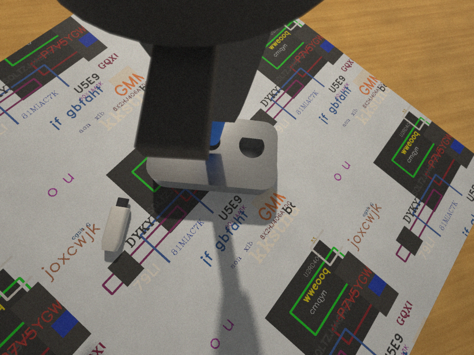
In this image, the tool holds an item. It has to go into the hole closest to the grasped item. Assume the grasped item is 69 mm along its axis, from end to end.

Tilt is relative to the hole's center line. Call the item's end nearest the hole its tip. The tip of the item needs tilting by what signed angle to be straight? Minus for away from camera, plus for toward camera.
+5°
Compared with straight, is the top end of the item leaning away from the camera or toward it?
Toward
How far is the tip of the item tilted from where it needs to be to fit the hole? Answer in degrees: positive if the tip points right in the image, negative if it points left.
-3°
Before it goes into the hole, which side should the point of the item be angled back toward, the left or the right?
It should be angled back toward the right.
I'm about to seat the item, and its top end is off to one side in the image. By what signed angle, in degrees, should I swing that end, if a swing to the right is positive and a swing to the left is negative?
-3°
